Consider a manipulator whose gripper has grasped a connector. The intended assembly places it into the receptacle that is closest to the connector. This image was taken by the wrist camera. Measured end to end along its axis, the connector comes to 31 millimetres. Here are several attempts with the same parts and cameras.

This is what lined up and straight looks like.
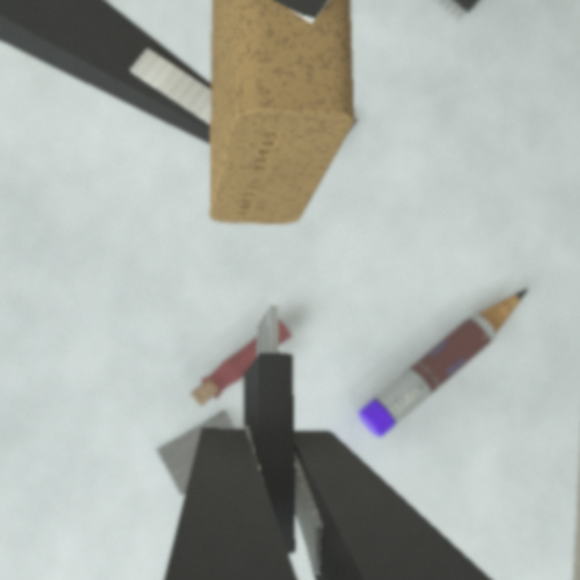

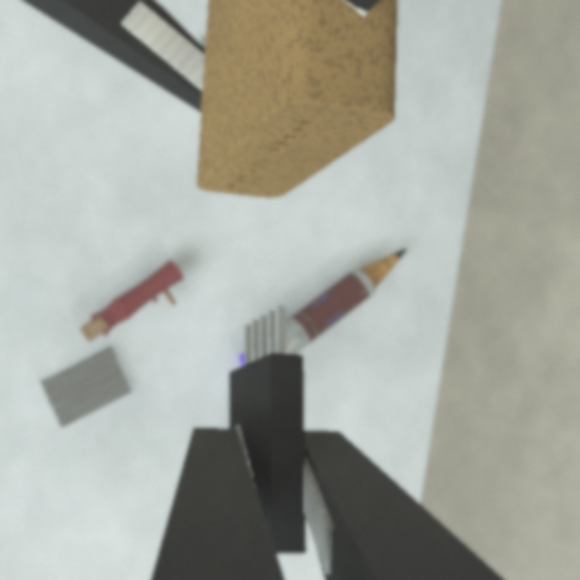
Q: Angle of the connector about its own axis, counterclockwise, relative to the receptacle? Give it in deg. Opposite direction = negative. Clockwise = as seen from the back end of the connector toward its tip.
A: -1

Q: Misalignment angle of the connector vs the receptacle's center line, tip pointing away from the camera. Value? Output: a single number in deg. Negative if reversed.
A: 4

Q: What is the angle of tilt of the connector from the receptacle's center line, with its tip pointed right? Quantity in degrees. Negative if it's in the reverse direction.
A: -3
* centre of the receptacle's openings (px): [290, 137]
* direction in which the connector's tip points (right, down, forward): [0.02, -0.96, 0.26]
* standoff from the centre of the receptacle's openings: 26 mm

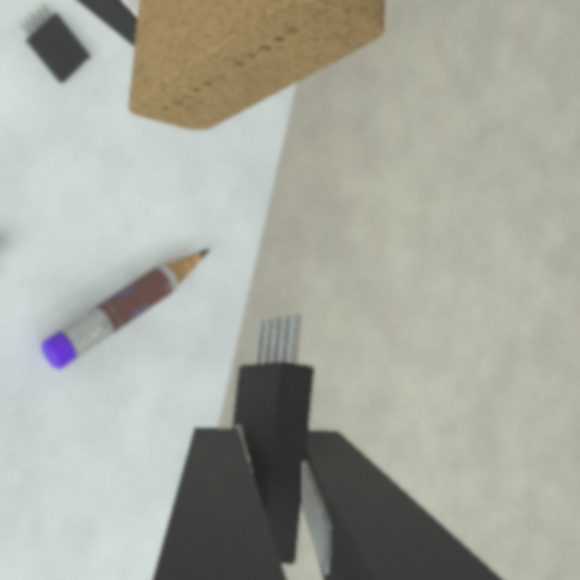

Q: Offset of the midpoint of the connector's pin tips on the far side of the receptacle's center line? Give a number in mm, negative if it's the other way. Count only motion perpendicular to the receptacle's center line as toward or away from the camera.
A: 4

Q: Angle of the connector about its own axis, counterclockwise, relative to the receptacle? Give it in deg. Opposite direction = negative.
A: 14

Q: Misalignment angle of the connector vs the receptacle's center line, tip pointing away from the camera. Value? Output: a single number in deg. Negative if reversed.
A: -3

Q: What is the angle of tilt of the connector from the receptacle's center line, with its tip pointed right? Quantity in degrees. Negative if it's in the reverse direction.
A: 2
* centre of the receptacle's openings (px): [266, 48]
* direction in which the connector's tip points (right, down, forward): [0.12, -0.98, 0.18]
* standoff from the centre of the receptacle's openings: 38 mm

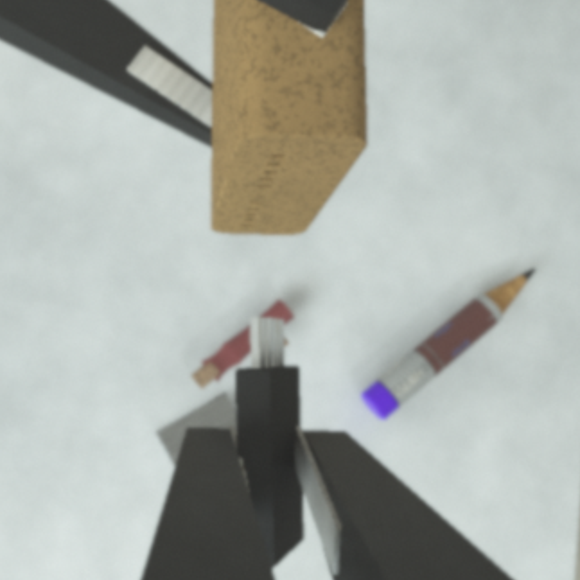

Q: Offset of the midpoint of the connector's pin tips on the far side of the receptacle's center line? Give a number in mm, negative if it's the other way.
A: 5

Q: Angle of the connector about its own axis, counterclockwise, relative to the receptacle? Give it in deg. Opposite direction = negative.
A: 21

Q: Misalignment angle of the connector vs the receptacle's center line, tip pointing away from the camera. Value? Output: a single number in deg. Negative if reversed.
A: -7

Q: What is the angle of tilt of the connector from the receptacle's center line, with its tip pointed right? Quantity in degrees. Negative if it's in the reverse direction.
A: -1
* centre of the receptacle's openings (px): [270, 172]
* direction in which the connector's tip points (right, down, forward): [-0.01, -0.99, 0.11]
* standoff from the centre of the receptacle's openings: 19 mm

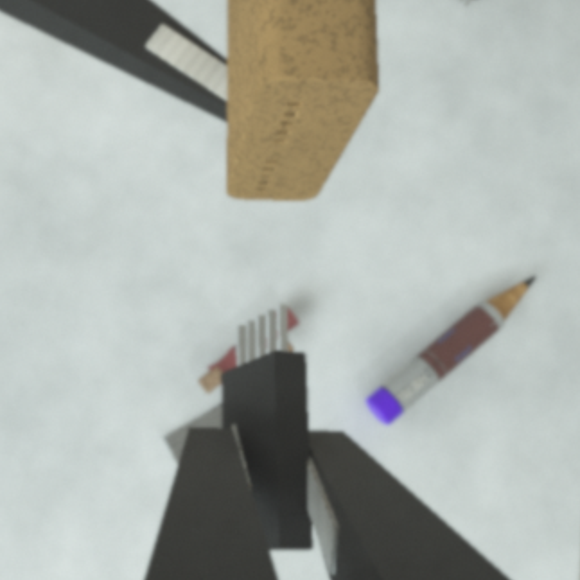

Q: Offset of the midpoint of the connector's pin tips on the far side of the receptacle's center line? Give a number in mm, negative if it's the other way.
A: 3

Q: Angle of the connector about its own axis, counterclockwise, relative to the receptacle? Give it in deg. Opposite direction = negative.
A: -17

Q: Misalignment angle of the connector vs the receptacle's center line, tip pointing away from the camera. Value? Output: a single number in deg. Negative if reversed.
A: 2

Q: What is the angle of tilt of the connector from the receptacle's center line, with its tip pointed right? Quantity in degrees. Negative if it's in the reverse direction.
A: -1
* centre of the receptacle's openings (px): [287, 124]
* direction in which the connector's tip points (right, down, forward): [0.01, -0.96, 0.29]
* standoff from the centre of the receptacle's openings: 27 mm

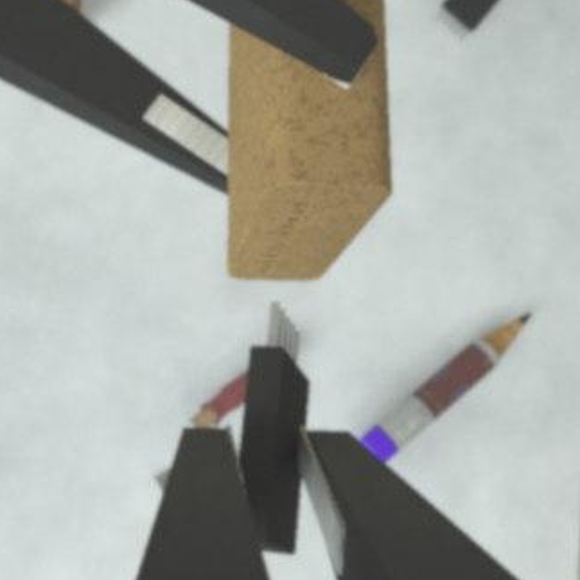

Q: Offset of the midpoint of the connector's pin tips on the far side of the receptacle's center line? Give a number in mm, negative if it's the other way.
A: 6

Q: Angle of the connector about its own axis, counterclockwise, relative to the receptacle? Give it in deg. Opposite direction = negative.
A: 21

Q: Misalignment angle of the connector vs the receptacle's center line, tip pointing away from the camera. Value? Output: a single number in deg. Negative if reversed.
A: 5

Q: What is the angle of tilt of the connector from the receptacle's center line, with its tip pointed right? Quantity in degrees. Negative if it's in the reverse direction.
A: 6
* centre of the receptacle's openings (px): [294, 220]
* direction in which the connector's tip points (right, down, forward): [0.13, -0.93, 0.33]
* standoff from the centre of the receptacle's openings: 12 mm

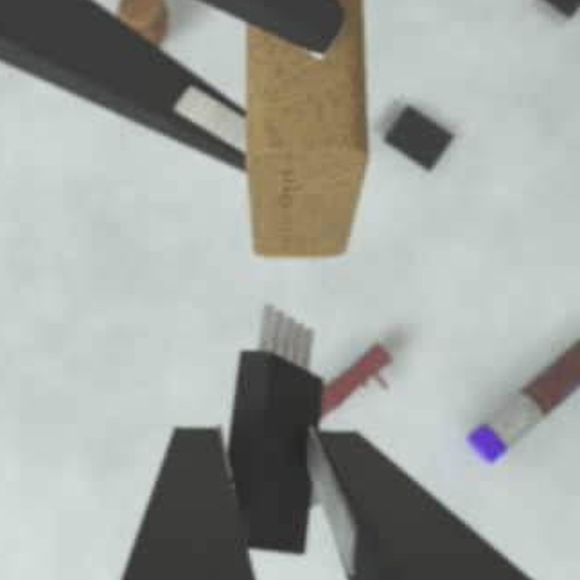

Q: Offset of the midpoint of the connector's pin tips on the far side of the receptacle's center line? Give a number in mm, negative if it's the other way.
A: 0

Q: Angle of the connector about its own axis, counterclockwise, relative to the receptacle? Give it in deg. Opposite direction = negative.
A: 24

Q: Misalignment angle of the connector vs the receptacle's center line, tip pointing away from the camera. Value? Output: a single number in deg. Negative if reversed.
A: 0

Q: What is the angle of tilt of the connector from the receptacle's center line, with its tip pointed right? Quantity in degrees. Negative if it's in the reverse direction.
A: 7
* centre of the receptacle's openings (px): [288, 190]
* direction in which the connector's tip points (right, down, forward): [0.15, -0.95, 0.26]
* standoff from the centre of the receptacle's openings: 19 mm

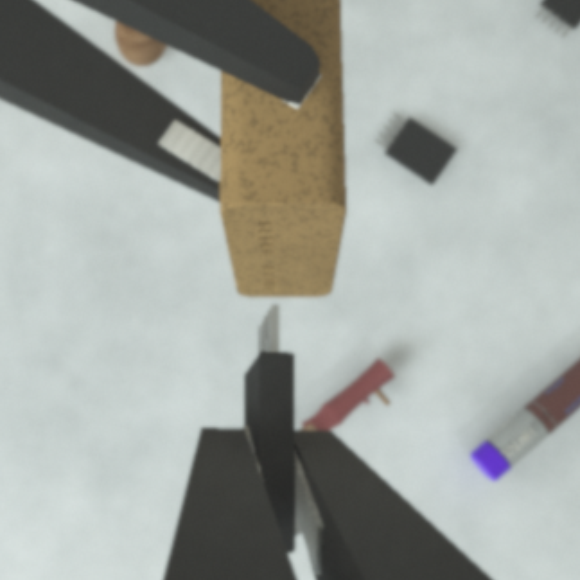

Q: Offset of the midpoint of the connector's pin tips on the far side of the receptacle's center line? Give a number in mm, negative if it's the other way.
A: 2

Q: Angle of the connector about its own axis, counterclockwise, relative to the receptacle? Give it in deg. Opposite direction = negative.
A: -8

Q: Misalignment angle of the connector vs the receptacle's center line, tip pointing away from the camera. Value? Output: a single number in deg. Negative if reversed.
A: 0

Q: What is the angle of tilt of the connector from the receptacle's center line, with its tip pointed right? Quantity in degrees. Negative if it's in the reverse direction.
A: 1
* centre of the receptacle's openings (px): [267, 238]
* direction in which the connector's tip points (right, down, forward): [0.03, -0.96, 0.28]
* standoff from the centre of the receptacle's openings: 11 mm
